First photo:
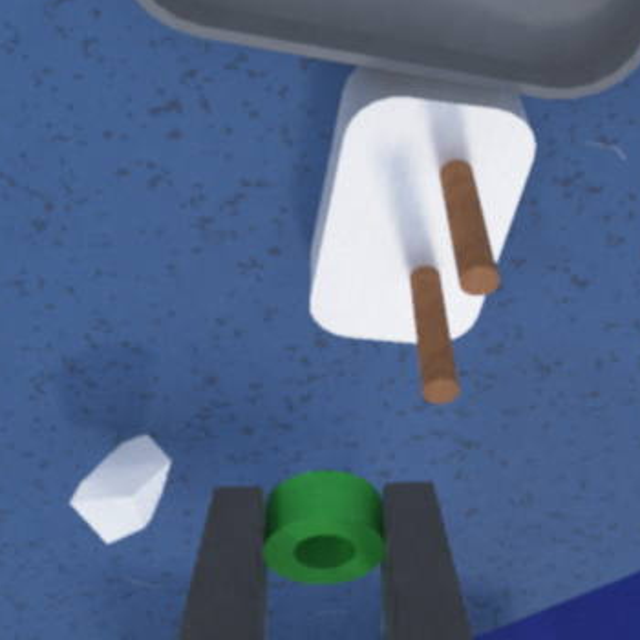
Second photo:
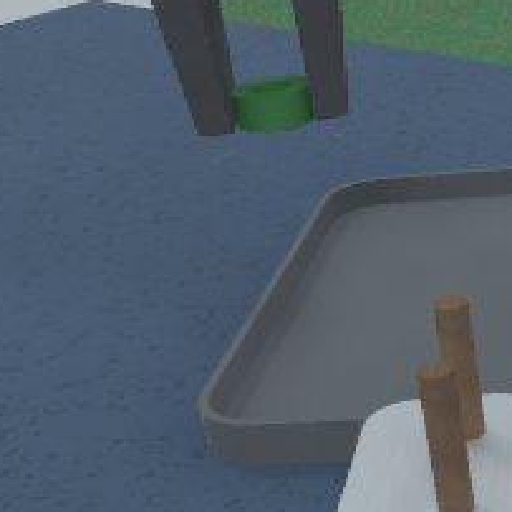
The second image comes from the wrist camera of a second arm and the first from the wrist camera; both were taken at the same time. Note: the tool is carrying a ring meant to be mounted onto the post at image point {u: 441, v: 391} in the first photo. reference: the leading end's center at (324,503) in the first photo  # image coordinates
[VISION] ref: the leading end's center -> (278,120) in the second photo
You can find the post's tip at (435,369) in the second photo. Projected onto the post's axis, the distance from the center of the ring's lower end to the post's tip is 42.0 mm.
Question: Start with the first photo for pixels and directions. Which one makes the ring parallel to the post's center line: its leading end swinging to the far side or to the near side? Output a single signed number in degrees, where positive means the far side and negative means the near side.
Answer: 0

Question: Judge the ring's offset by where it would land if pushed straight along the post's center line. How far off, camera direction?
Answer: 33 mm too close to the camera.

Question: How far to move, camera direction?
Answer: 33 mm away from the camera.

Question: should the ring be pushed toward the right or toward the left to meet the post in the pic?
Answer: toward the right
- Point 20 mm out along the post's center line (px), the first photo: (454,486)
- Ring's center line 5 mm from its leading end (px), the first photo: (324,540)
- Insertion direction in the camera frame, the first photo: [-0.04, -0.54, 0.84]
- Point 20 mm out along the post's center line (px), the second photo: (419,270)
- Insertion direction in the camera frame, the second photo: [0.13, 0.88, 0.47]
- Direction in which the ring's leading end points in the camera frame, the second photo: [0.12, 0.87, 0.47]
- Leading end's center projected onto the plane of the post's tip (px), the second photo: (317,318)
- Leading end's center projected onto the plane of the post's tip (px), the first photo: (323,277)

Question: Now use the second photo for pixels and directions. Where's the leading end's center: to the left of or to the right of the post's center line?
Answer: Left

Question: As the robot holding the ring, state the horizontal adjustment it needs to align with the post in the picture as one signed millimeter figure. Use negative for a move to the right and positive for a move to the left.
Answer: -21 mm
